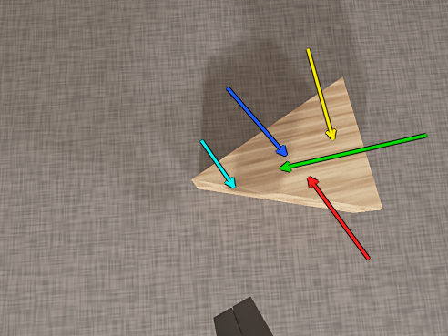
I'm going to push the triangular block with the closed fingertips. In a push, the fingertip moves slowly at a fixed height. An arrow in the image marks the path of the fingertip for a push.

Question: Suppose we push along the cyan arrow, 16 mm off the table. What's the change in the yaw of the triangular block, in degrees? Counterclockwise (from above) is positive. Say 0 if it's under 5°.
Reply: 32
